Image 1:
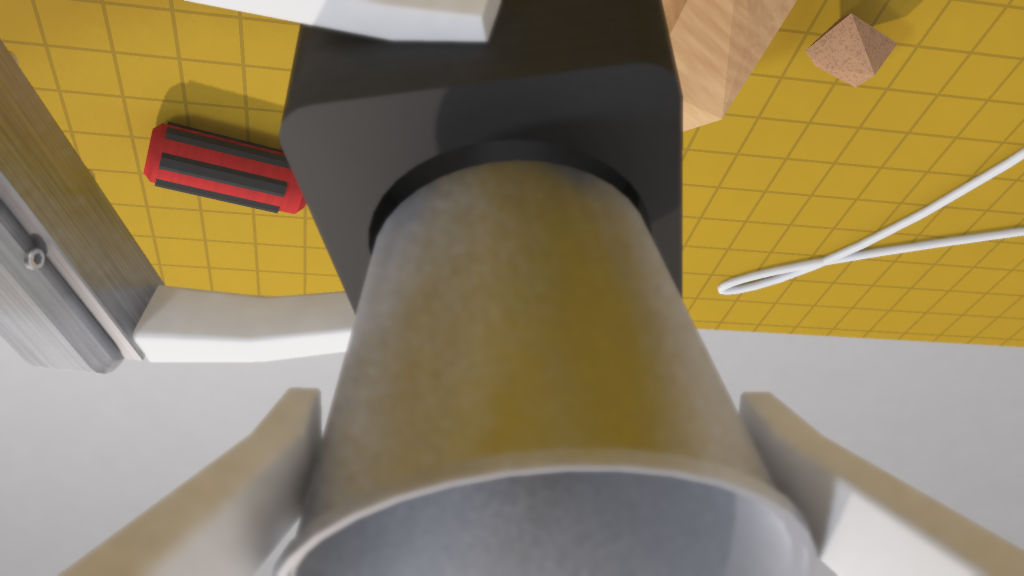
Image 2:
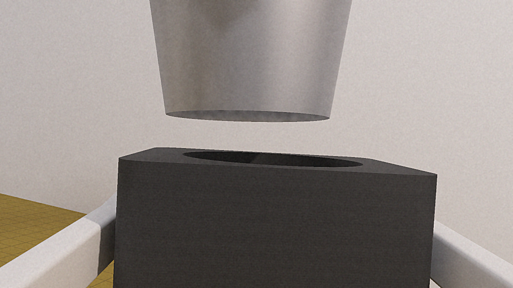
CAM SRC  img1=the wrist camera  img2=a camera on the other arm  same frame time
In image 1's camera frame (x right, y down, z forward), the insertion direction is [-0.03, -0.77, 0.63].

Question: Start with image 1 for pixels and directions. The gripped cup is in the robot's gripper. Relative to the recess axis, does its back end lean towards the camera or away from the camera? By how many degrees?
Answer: 2 deg towards
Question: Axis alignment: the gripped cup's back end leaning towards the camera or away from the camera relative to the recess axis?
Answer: Towards
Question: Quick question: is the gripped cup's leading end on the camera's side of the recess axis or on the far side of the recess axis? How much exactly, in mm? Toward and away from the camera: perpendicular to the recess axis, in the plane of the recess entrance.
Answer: 8 mm to the camera's side
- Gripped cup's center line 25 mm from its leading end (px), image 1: (523, 390)
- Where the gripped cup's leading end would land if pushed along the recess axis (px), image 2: (245, 156)
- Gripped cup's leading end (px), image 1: (512, 266)
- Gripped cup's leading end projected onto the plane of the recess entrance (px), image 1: (510, 217)
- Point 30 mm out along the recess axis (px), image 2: (278, 51)
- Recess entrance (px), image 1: (510, 246)
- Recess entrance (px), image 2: (272, 158)
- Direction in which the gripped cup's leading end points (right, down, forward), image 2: [-0.02, 1.00, -0.01]
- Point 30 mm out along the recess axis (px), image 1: (515, 386)
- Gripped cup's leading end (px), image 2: (247, 117)
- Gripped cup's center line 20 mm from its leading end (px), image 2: (249, 46)
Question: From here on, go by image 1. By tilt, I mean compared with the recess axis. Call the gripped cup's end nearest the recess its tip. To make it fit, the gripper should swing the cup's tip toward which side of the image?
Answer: Right
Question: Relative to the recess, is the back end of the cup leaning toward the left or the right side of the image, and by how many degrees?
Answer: Toward the right side, 3 degrees
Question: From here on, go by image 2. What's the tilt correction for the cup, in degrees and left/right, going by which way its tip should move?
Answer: 2° left
